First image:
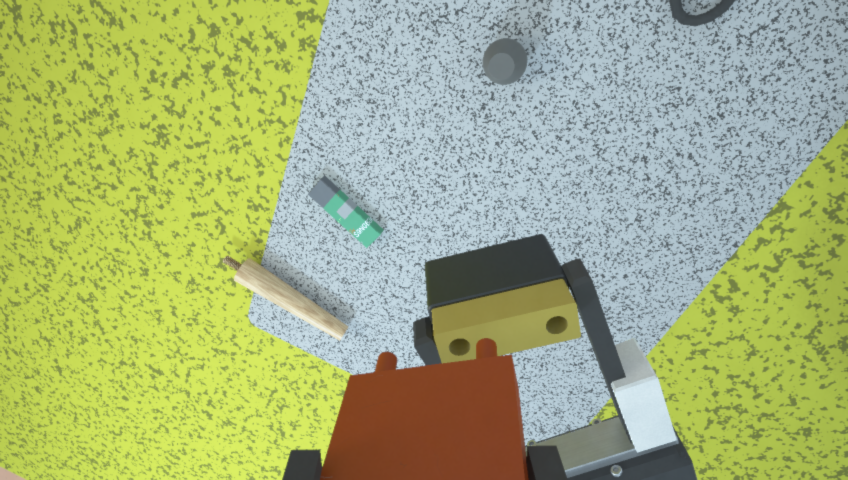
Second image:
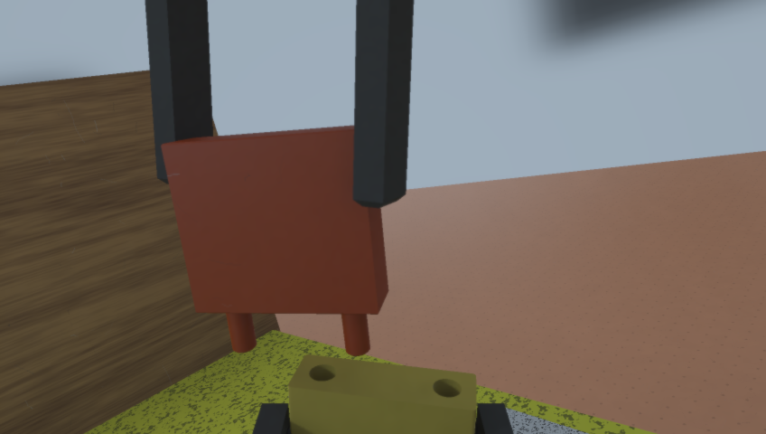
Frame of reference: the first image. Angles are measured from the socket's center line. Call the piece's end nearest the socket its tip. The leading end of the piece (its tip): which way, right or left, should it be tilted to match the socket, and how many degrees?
Left, 6°

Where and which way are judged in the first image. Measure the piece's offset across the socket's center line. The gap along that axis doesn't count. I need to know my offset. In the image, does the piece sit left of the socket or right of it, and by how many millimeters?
Left of it, 25.7 mm

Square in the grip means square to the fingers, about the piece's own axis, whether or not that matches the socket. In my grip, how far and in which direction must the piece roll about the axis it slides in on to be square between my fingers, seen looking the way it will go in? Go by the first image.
13° clockwise

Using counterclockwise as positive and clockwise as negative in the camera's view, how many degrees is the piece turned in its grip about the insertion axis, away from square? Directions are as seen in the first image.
+13°

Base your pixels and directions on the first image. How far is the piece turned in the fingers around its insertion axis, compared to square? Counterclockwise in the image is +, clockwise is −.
13°
